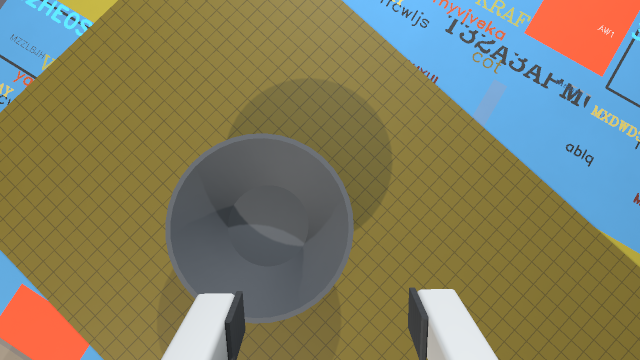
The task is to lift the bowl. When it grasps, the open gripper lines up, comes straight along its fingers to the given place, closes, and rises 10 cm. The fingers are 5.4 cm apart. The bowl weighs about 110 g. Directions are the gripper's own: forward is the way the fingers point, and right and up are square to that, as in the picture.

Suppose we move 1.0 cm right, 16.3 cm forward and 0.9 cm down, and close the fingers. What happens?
It swings in the fingers, since they grip too far from its center of mass.
